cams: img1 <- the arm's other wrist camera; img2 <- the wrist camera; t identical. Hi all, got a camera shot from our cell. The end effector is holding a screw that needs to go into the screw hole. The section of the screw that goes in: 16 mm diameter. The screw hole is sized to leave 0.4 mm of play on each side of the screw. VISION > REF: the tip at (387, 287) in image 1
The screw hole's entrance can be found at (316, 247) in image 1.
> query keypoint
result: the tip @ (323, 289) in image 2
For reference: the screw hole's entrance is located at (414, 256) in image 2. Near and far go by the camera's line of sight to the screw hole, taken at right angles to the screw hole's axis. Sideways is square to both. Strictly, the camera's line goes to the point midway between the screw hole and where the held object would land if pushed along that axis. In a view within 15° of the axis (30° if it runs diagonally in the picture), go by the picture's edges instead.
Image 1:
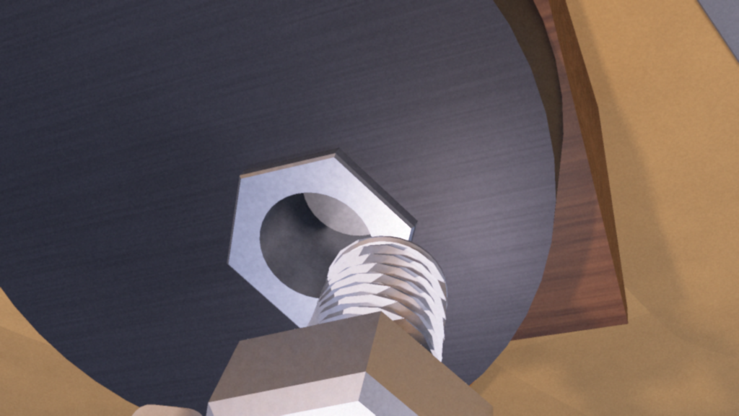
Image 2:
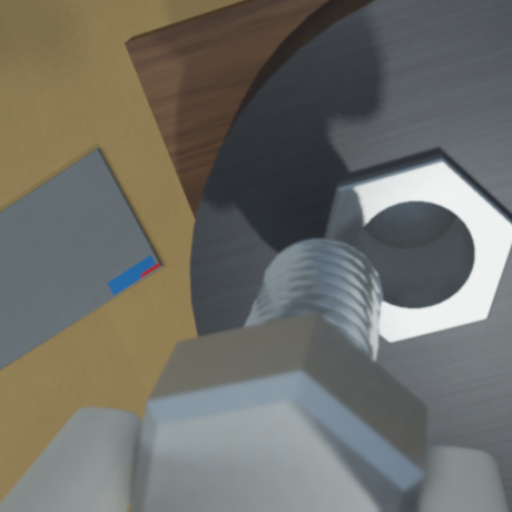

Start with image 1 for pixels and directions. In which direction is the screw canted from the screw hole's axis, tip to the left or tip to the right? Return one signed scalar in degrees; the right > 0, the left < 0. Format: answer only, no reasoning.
-4
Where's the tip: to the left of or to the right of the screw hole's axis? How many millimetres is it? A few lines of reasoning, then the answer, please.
Tip at (387, 287), screw hole at (316, 247)
Gap along the axis ≈ 9.7 mm
Pushed straight in, it lands at (402, 252)
Its miss has a component of 79.5 px to the right
Scale that way ≈ 7.17 px/mm
Offset = 79.5 / 7.17 = 11.1 mm
Final answer: right, 11.1 mm
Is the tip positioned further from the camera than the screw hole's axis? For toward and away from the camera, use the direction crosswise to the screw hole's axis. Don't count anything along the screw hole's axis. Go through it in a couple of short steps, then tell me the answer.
Image 1: tip at (387, 287), screw hole at (316, 247)
Image 2: tip at (323, 289), screw hole at (414, 256)
Let g be the gap along the axis, d the offset away from image 1's camera, and s the offset to the right in image 1
s ≈ 11.1 mm
In image 1 it looks -0.3 mm out along the axis: 0.54 g + 0.84 d - 0.07 s = -0.3
In image 2 it looks 2.7 mm out along the axis: 0.43 g - 0.74 d - 0.52 s = 2.7
Solving: g = 9.8 mm, d = -5.7 mm
Final answer: no
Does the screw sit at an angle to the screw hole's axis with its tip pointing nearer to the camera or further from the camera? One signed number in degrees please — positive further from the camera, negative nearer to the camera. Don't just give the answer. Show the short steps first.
Tip at (387, 287)
20 mm back along its center line: (364, 378)
If it were straight, that would be at (348, 380)
The difference has a component of 8.8 px nearer to the camera
At about 7.32 px/mm, that's 8.8 / 7.32 = 1.2 mm
Its back end leans asin(1.2 / 20) = 3° that way, so its tip points further from the camera
Final answer: 3
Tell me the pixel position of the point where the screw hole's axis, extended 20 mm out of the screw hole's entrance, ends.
(269, 322)
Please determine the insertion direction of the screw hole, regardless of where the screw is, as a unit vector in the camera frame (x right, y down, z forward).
[0.23, -0.42, 0.88]
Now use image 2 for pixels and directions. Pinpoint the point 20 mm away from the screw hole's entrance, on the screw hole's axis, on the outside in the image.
(425, 329)
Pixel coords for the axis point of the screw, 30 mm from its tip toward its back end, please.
(286, 436)
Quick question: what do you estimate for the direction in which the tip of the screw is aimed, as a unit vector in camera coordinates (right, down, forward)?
[0.14, -0.41, 0.90]
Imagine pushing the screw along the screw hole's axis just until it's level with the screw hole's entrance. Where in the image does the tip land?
(325, 257)
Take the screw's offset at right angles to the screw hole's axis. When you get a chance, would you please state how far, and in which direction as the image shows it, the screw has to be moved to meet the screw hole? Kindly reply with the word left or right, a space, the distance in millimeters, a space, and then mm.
right 12.5 mm
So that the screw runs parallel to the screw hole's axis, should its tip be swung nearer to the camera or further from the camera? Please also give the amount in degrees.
further, 1 degree
